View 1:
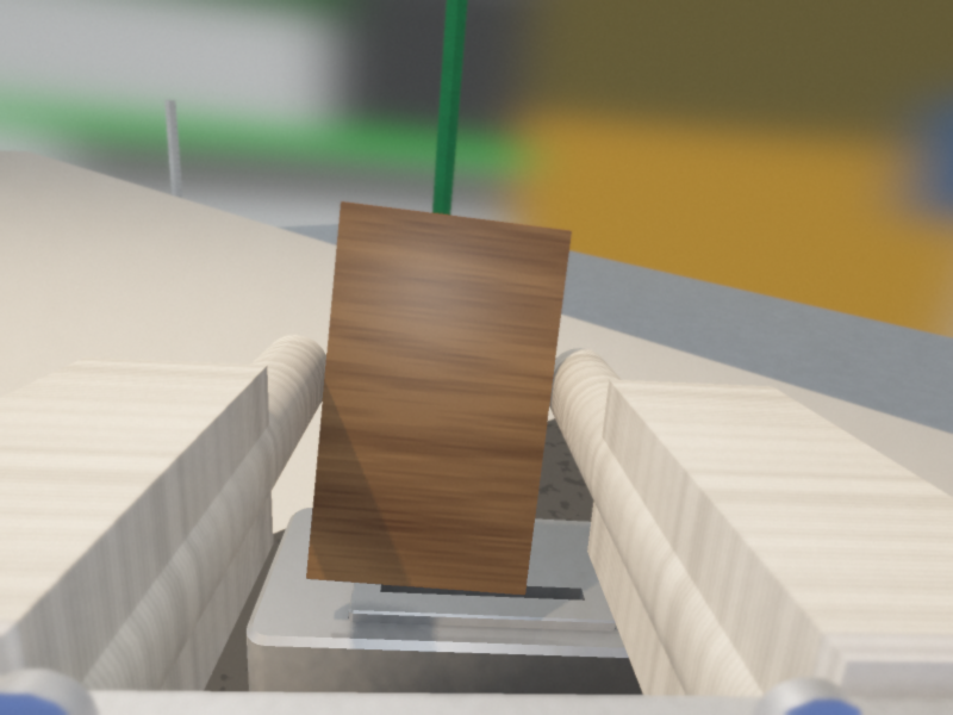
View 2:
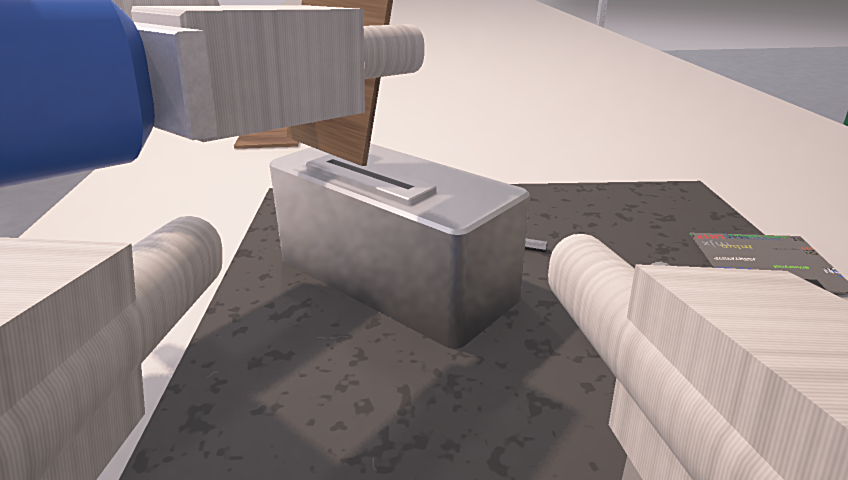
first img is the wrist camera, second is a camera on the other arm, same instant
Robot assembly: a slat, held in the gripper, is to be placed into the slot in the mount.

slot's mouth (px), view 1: (483, 590)
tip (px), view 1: (417, 584)
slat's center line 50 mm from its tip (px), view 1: (446, 317)
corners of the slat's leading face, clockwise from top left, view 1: (308, 573), (523, 589), (525, 595), (305, 579)
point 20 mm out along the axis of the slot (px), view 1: (493, 506)
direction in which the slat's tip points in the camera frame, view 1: [-0.11, 0.99, 0.09]
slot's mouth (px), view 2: (367, 173)
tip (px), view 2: (324, 151)
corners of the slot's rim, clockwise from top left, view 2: (325, 161), (332, 159), (414, 186), (408, 189)
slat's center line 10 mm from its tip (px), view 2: (328, 123)
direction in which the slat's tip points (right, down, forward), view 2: [-0.19, 0.93, 0.31]
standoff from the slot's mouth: 7 mm
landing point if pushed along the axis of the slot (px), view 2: (326, 170)
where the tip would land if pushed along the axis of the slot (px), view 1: (415, 616)

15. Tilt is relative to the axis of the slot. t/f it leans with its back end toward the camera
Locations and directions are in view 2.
false

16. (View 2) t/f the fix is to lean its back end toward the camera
true

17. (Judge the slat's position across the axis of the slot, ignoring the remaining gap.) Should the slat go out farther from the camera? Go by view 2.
No

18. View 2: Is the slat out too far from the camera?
Yes

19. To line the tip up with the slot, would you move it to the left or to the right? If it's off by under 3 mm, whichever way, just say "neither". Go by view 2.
right

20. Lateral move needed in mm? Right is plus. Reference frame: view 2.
15 mm

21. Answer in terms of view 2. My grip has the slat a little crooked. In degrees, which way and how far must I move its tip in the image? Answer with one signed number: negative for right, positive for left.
-12.3°

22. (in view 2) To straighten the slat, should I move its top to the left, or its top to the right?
Top to the left
